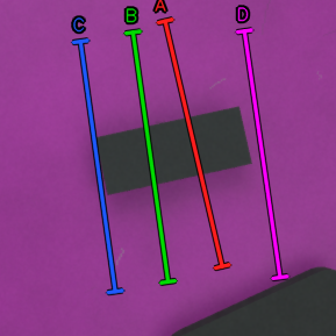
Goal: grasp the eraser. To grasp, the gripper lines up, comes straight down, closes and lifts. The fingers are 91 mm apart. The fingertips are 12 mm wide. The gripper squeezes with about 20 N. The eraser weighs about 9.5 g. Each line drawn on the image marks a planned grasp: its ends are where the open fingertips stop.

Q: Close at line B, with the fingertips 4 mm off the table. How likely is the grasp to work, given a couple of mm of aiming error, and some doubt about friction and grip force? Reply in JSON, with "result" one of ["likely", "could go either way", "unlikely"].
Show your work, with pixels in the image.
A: Open fingertips: [132, 32] and [168, 281]
Way in: clear.
The fingers overlap it by 7 mm from their tips.
Width at the pads: 21 mm
Once gripped, the pads press on it head-on.
Weight: about 9.5 g
Center of mass: [171, 151], 8 mm horizontally from the middle of where it's gripped
The pads can hold that.
Answer: {"result": "likely"}
